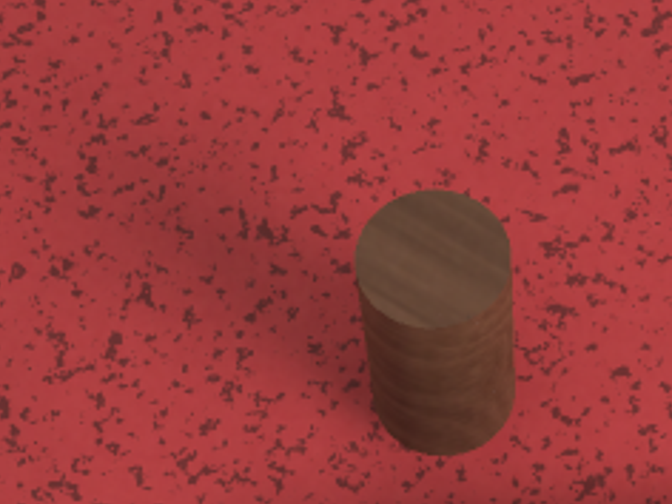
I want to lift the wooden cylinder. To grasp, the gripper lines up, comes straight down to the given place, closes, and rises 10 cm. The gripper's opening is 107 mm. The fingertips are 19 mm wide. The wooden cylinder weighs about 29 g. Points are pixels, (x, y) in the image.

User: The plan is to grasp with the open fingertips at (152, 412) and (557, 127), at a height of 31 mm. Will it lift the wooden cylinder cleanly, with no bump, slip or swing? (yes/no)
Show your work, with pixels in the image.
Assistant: Way in: clear.
The fingers overlap it by 32 mm from their tips.
They only catch its edge, so the first finger pushes it aside.
Answer: no
